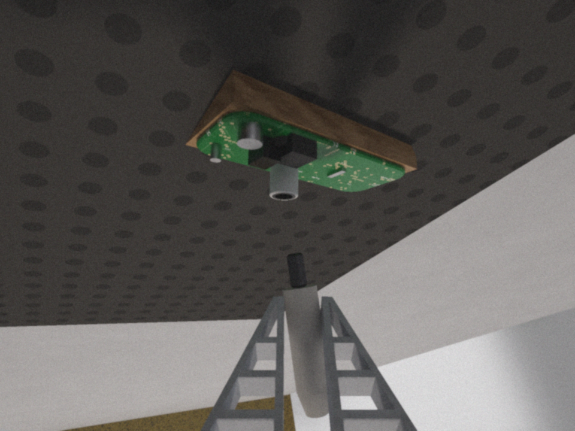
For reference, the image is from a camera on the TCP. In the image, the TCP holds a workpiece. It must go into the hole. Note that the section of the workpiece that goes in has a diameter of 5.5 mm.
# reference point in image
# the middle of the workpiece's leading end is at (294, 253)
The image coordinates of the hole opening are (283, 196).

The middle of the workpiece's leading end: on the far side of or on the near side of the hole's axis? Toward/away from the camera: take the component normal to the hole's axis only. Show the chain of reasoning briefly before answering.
Tip at (294, 253), hole at (283, 196)
Gap along the axis ≈ 20.0 mm
Pushed straight in, it lands at (295, 194)
Its miss has a component of 2.3 px to the near side
Scale that way ≈ 0.87 px/mm
Offset = 2.3 / 0.87 = 2.6 mm
=> Near side
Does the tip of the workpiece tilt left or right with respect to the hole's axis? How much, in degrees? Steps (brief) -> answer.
Tip at (294, 253)
30 mm back along its center line: (308, 348)
If it were straight, that would be at (293, 351)
The difference has a component of 15.0 px right
At about 3.23 px/mm, that's 15.0 / 3.23 = 4.6 mm
Its back end leans asin(4.6 / 30) = 9° that way, so its tip points left
=> 9° left
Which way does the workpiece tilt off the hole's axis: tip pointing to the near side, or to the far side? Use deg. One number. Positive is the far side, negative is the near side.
-7
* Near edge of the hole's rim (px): (283, 193)
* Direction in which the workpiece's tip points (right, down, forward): [-0.14, -0.98, 0.12]
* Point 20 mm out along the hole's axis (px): (282, 254)
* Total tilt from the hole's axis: 11°
